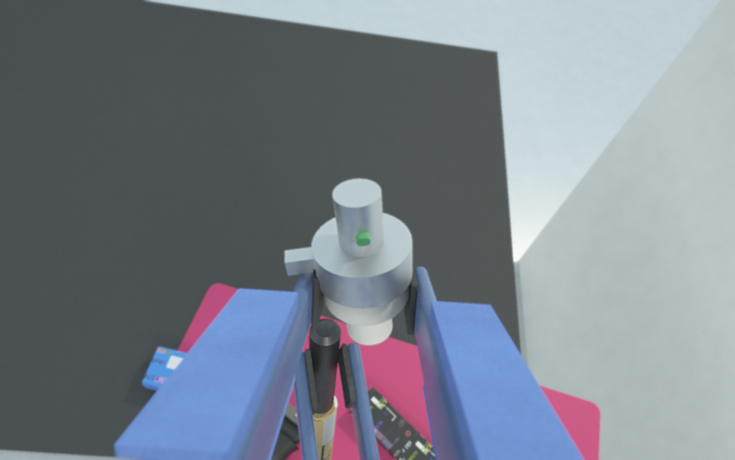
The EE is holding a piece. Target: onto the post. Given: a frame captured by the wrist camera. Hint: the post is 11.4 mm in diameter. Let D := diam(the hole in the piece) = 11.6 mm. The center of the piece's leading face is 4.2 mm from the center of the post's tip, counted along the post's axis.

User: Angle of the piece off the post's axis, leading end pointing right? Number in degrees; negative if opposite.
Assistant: 10

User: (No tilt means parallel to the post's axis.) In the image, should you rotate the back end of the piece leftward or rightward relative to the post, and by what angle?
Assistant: Rightward, 10°

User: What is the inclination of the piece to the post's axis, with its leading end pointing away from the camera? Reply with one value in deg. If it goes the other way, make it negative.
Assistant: -4

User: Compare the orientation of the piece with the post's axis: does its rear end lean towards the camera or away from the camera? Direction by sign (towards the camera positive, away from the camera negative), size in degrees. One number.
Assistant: -4

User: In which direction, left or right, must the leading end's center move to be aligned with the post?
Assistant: left

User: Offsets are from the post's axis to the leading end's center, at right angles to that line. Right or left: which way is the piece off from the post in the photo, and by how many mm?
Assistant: Right, 15.4 mm

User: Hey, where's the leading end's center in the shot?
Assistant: (369, 327)

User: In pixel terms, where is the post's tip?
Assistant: (325, 328)

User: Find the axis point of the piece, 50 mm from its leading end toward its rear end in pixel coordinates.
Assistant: (358, 213)

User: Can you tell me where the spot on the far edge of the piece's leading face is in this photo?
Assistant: (371, 310)

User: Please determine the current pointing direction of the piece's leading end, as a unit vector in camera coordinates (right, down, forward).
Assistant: [0.07, 0.76, 0.64]

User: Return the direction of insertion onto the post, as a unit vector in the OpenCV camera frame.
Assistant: [-0.10, 0.70, 0.70]

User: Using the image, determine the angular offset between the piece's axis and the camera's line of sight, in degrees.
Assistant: 39°

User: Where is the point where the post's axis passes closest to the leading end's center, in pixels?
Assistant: (325, 321)

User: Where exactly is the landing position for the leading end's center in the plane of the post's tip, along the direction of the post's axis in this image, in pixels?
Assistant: (368, 333)

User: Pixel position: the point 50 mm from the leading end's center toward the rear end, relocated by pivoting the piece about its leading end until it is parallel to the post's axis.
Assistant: (388, 224)
